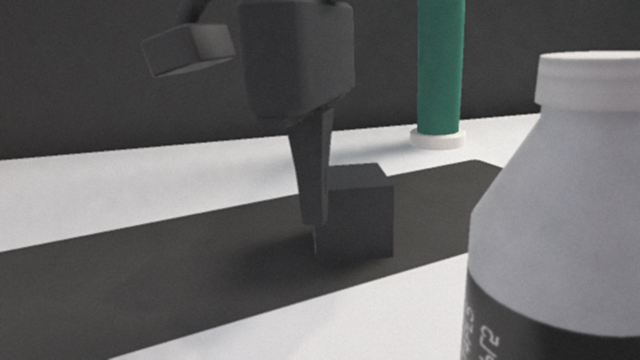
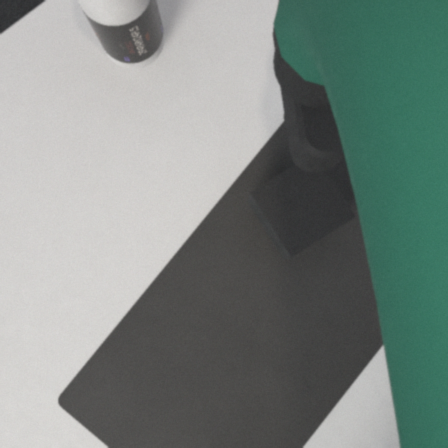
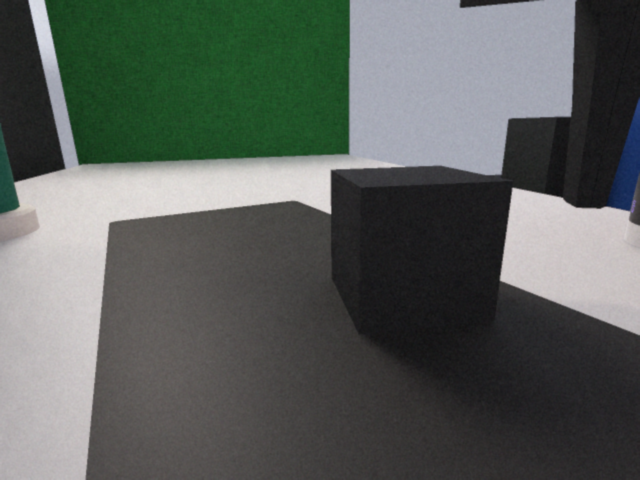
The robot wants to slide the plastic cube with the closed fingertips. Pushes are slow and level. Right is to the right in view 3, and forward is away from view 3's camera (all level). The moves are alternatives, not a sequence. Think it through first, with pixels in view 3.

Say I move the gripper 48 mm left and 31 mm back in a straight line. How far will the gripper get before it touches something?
Path of the gripper's tip: (582, 205) to (506, 226)
Height above the table: 53 mm to 53 mm
Nothing is in the way.
Answer: All the way

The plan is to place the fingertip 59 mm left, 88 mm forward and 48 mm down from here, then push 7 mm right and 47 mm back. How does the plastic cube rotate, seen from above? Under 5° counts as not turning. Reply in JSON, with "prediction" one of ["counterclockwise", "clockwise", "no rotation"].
Center of mass: (405, 238)
Path: (398, 247) to (427, 273)
Looking along the push, its line passes 21 mm left of the center of mass.
Pushing on the left turns it clockwise.
Answer: {"prediction": "clockwise"}
